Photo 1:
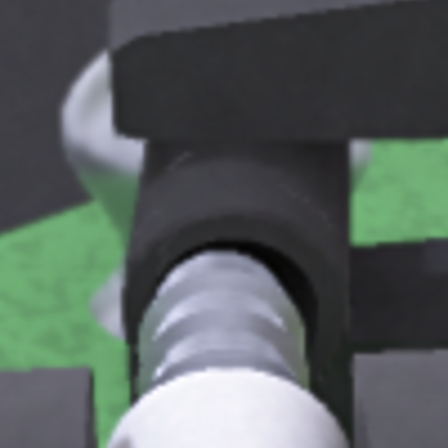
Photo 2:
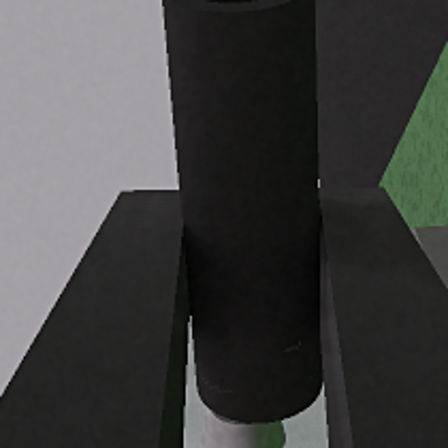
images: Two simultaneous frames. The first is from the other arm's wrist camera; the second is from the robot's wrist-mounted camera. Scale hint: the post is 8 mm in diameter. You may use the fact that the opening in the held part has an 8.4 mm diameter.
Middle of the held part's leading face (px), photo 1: [234, 314]
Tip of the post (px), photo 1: [220, 310]
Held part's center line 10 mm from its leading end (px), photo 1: [242, 225]
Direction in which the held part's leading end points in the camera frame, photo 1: [-0.07, 0.54, -0.84]
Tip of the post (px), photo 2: [243, 404]
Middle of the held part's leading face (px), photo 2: [259, 384]
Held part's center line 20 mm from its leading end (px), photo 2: [249, 196]
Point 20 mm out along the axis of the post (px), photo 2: [239, 214]
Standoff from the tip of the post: 2.8 mm
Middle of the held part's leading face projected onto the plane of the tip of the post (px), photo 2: [260, 408]
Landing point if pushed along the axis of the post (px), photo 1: [236, 339]
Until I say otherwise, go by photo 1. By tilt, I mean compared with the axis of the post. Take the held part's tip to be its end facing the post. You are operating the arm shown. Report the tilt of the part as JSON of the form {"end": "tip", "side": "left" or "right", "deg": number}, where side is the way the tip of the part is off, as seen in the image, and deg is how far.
{"end": "tip", "side": "left", "deg": 4}
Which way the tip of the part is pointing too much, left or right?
It points too much to the left.
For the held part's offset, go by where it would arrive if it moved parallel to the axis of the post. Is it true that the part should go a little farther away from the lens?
No
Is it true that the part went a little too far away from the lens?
Yes
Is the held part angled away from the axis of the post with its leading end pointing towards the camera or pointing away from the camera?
Away
